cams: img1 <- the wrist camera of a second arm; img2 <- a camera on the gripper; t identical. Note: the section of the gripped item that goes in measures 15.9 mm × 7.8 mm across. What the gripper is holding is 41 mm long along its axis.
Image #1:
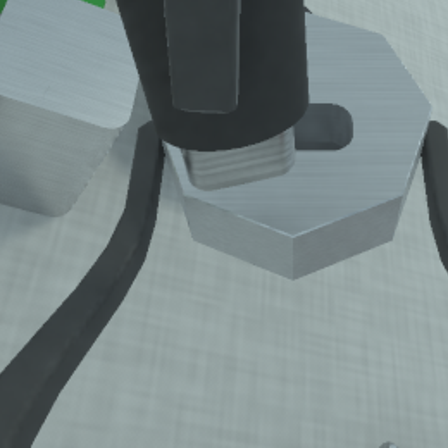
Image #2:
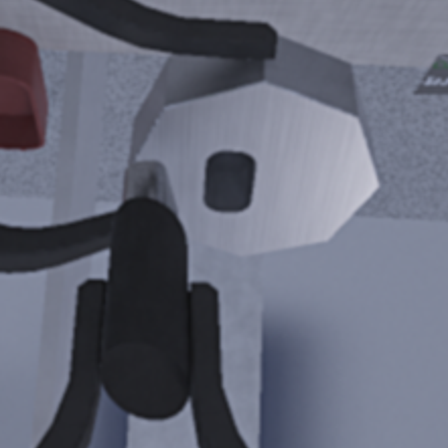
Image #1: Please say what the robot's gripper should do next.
Tilt the gripped item's back end 3° to the right and 3° nearer to the camera, pivoting on its tip. Turn it 13° clockwise, as seen from its back end. Shift the gripped item 9.7 mm to the right and 14.3 mm further from the camera. Then slide it straight in.

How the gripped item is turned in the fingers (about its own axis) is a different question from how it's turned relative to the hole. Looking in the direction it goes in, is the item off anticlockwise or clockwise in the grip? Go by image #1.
anticlockwise

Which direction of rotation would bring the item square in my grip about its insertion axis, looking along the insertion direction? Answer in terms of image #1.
Clockwise
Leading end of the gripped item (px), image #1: (241, 162)
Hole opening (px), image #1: (301, 126)
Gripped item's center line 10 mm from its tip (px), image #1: (234, 120)
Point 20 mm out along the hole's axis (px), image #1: (302, 50)
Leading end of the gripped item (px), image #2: (151, 190)
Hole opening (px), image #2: (229, 183)
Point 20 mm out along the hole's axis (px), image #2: (228, 261)
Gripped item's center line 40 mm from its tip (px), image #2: (145, 377)
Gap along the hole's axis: 11.6 mm
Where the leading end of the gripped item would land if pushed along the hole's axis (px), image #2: (156, 147)
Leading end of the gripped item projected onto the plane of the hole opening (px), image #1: (245, 202)
